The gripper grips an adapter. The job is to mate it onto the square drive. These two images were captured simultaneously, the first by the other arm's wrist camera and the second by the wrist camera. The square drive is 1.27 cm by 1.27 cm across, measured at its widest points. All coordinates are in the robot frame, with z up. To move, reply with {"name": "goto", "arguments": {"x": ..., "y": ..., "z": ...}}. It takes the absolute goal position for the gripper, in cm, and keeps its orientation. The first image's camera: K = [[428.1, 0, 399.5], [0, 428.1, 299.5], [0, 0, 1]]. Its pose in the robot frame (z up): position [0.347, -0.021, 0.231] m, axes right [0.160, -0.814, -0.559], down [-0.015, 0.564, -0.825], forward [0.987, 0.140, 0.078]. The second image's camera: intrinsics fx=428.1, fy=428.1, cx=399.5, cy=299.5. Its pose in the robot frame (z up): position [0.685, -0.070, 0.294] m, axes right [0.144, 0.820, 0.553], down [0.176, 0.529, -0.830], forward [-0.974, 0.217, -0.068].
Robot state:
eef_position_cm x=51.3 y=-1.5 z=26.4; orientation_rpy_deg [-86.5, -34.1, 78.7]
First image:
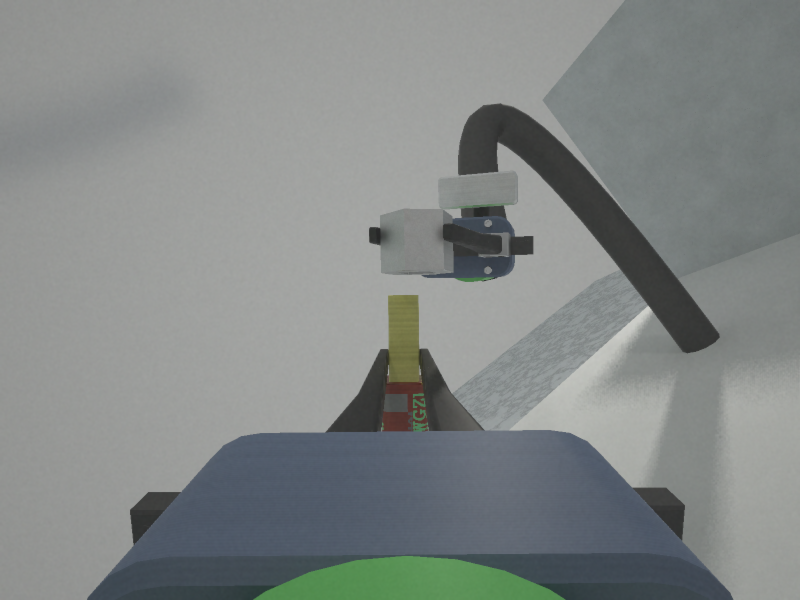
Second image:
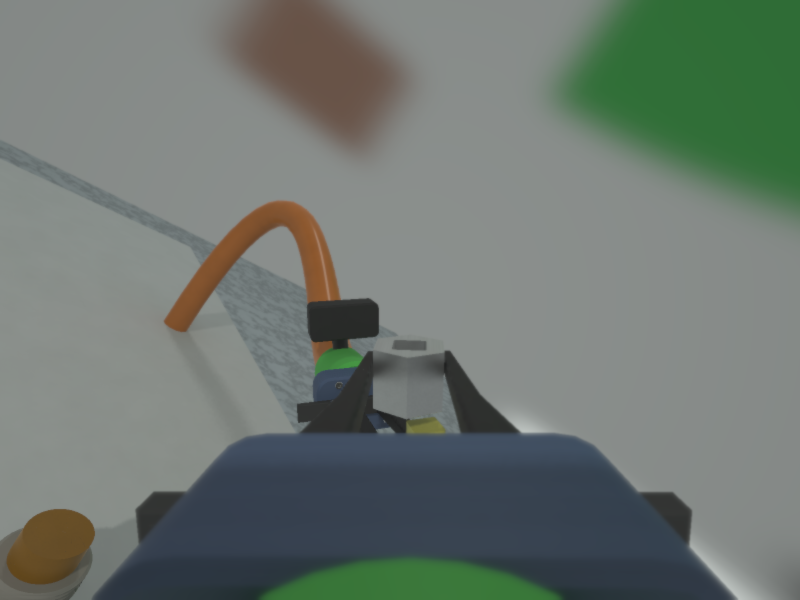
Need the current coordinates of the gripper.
x=51.3 y=-1.5 z=26.4
